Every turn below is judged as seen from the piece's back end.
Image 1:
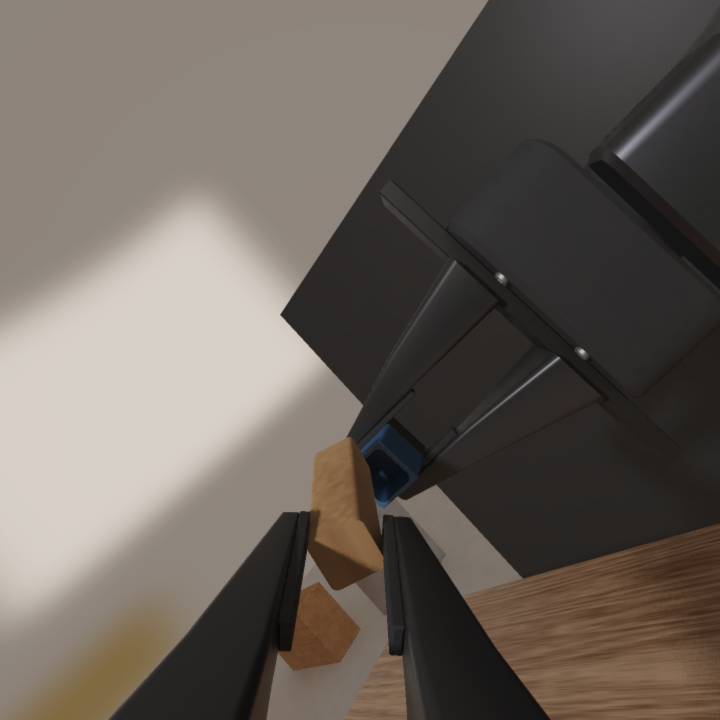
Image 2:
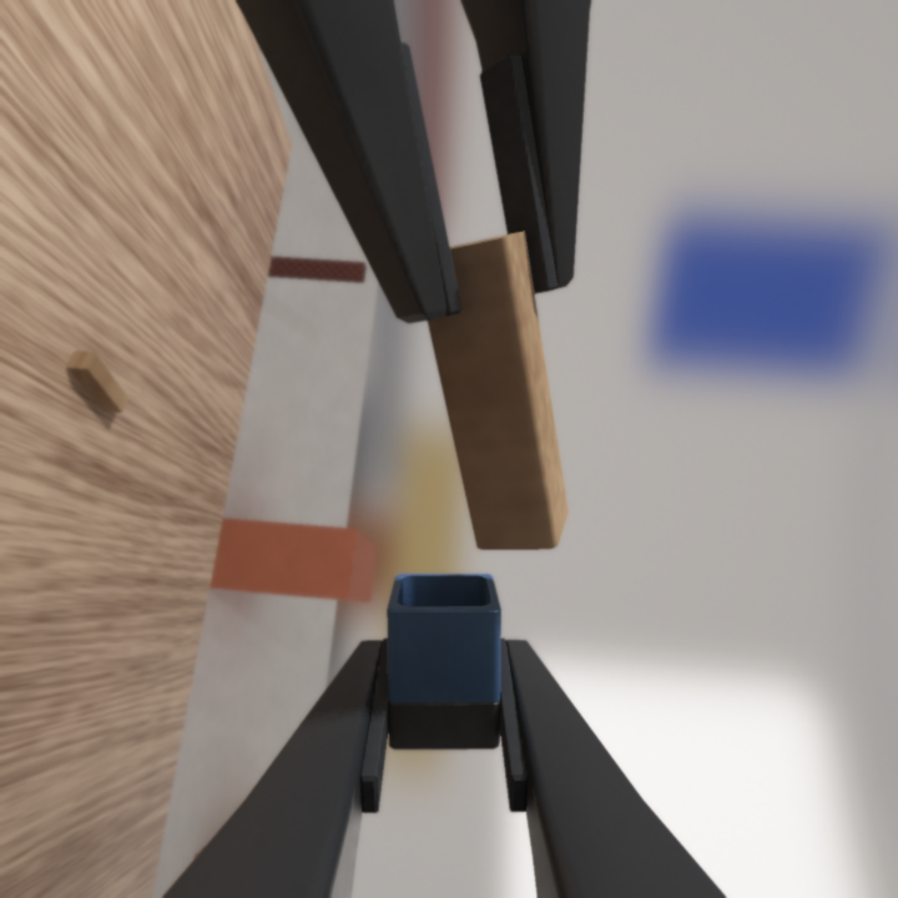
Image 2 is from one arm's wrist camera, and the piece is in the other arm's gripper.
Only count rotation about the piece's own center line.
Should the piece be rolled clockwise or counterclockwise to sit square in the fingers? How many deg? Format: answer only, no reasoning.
Clockwise, 30°
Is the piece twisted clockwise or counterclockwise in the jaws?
Counterclockwise
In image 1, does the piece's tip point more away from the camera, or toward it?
Away
